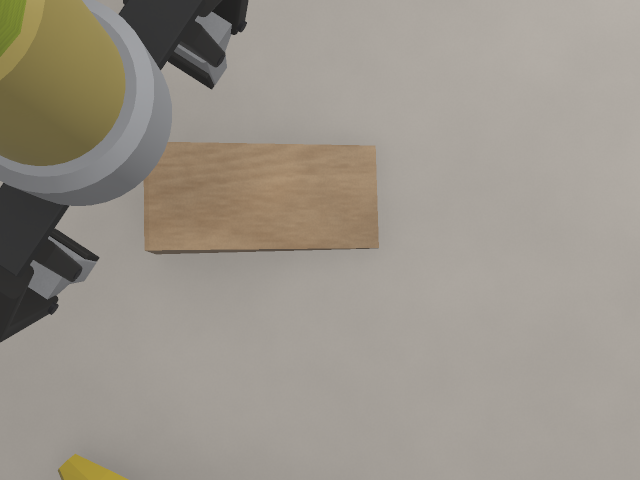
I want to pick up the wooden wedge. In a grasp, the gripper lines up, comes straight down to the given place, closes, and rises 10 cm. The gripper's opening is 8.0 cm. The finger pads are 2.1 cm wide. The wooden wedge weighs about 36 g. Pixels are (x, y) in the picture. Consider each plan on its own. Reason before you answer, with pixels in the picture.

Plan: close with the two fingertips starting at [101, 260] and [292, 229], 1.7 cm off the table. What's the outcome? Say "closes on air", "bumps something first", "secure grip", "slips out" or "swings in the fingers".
Way in: clear.
The fingers overlap it by 0.8 cm from their tips.
They meet a corner or a slope.
That's too steep for friction to hold.
Answer: slips out

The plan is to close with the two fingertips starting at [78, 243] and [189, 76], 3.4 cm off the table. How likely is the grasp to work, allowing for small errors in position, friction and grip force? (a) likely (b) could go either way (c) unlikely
Way in: clear.
Between the pads: nothing. They close 0.9 cm short of it.
Answer: c
